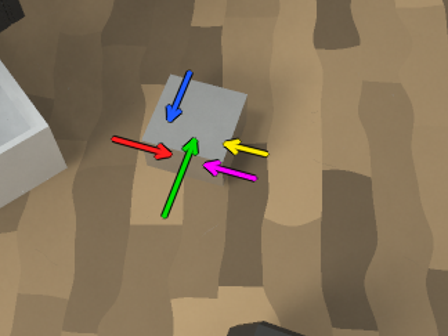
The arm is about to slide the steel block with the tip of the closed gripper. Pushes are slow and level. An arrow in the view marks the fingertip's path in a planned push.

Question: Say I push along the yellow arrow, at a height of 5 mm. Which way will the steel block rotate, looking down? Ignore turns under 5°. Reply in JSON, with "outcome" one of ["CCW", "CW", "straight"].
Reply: {"outcome": "straight"}
